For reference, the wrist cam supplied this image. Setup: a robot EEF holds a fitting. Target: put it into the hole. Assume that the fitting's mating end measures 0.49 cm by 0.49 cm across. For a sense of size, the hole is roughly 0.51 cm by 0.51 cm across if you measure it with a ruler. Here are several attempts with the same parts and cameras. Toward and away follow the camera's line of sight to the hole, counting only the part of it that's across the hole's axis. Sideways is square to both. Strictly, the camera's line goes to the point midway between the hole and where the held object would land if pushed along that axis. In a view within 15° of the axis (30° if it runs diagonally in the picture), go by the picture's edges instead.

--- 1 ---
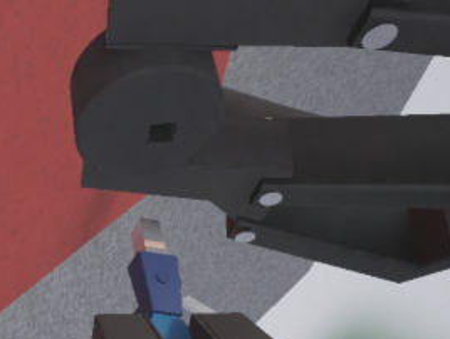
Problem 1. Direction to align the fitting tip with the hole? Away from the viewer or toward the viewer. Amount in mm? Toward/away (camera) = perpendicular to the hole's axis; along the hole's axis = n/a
21.6 mm toward

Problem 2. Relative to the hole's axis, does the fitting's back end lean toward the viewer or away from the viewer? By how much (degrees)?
7.0° toward

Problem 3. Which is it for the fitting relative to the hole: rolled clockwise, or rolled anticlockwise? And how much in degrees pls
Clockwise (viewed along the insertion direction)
20.4° clockwise

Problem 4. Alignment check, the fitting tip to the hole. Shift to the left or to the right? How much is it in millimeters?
6.6 mm right
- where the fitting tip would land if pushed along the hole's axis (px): (141, 204)

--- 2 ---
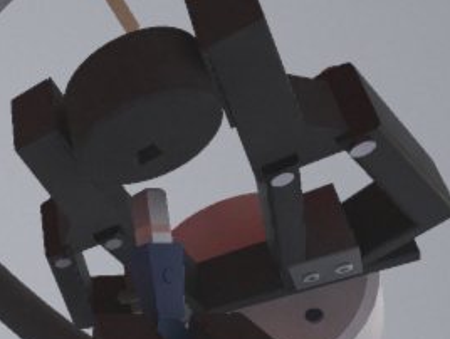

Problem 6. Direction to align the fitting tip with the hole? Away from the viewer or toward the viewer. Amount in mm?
0.5 mm toward

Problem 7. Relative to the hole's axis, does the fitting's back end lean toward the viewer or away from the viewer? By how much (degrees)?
12.9° away

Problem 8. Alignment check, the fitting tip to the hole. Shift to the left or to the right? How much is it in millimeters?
1.8 mm right
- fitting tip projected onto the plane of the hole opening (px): (138, 159)

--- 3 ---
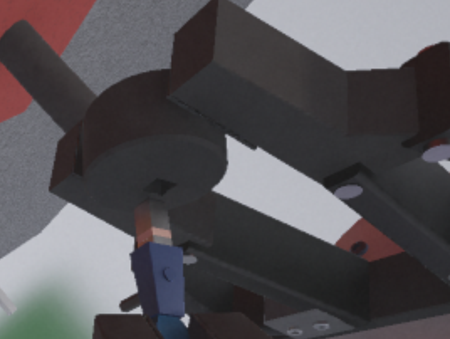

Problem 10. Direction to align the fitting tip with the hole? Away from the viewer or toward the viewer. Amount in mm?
2.5 mm toward

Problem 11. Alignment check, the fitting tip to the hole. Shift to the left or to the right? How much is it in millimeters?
2.1 mm right
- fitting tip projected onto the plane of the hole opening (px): (149, 194)

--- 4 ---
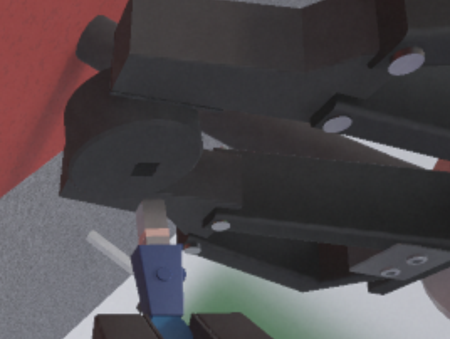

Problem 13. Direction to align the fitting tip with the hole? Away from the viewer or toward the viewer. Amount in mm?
0.0 mm

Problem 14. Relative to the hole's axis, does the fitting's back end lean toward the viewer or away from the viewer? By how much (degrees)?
0.0°

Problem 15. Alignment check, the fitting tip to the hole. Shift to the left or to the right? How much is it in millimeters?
0.0 mm
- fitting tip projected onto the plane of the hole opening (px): (144, 170)
